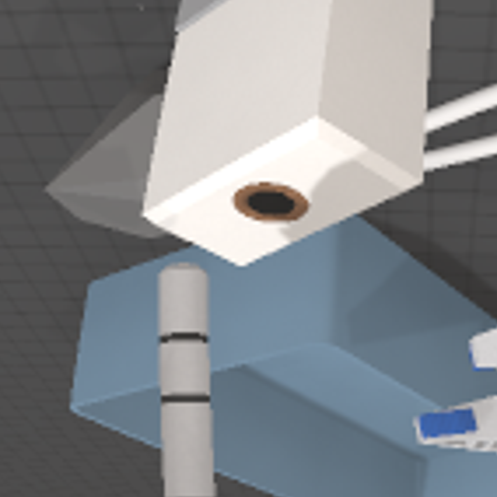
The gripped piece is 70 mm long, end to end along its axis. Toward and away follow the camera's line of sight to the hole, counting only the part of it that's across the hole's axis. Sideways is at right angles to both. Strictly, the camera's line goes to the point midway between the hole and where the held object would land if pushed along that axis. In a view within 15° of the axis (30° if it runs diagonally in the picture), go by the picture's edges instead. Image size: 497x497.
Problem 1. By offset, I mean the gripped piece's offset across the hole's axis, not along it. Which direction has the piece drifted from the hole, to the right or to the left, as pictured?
It has drifted to the left.

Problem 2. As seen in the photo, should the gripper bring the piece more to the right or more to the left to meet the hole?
It should bring it more to the right.

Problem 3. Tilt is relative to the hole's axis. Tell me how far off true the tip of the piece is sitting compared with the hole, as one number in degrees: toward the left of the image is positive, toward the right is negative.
8°

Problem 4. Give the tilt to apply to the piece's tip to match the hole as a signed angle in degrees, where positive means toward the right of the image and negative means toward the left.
+8°

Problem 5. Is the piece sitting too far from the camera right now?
No

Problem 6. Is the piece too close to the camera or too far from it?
Too close

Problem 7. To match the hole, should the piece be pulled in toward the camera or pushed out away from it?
Pushed out

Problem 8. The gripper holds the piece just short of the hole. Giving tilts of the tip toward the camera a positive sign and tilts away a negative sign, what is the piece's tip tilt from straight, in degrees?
+13°

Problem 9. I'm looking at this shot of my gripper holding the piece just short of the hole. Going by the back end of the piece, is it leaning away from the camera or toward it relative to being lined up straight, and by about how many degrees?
Away from the camera, 13°
